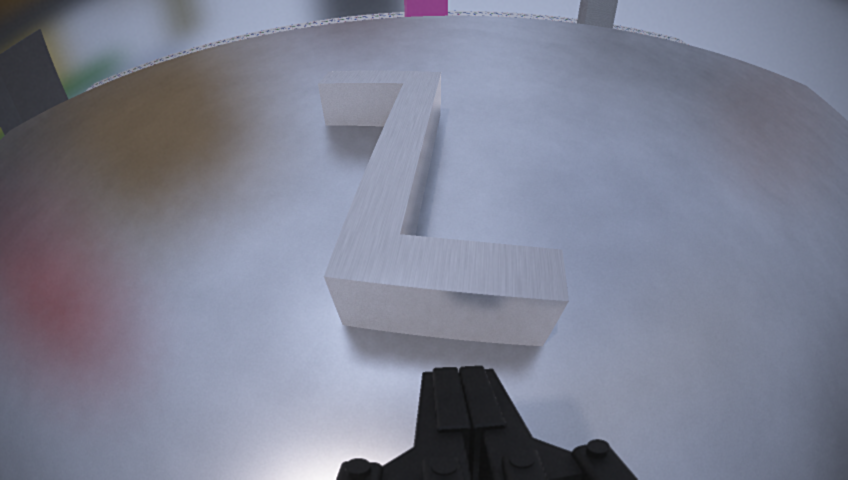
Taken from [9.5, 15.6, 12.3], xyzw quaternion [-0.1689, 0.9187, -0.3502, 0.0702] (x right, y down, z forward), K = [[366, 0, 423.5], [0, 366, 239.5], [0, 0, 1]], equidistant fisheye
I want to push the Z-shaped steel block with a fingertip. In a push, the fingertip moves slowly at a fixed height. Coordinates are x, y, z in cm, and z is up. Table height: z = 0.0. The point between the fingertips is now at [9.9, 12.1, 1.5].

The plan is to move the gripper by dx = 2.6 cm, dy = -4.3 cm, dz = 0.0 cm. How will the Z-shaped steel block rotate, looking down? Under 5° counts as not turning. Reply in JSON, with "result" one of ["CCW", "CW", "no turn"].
{"result": "no turn"}

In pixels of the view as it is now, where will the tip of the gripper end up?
[427, 268]
